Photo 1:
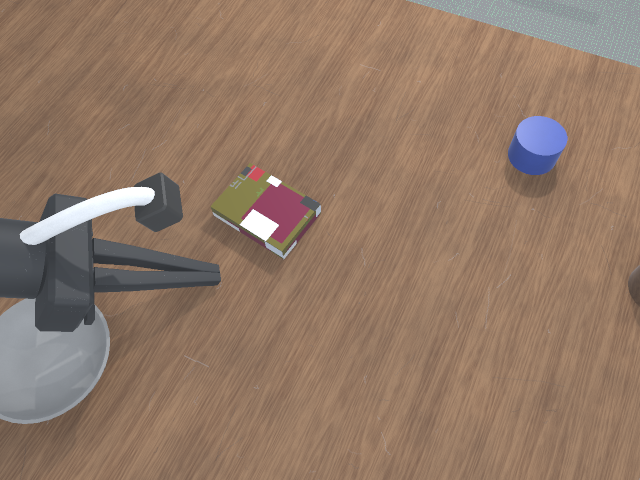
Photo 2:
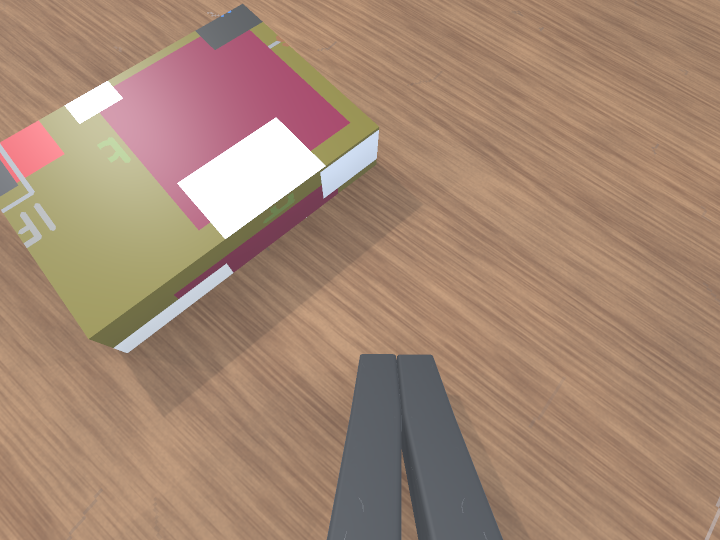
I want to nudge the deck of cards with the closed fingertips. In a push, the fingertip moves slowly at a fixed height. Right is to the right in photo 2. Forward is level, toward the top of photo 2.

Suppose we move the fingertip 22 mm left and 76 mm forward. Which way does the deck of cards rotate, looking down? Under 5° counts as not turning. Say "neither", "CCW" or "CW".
CCW

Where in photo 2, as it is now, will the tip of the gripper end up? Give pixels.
[317, 120]

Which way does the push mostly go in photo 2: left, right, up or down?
up

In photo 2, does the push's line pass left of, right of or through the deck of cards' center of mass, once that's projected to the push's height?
Right of it
